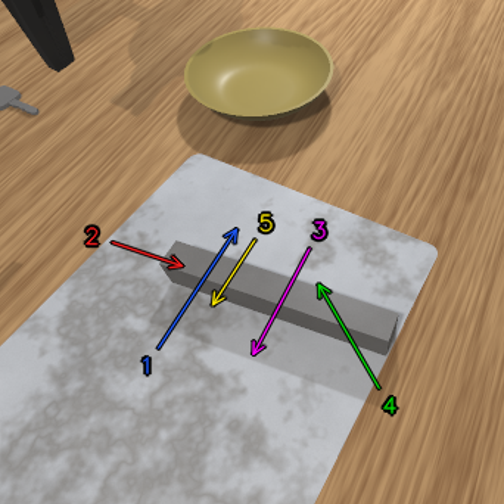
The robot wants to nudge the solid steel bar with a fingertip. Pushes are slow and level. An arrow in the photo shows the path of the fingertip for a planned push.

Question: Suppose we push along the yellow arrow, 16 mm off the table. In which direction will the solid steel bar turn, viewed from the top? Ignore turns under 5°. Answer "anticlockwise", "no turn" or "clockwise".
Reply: anticlockwise
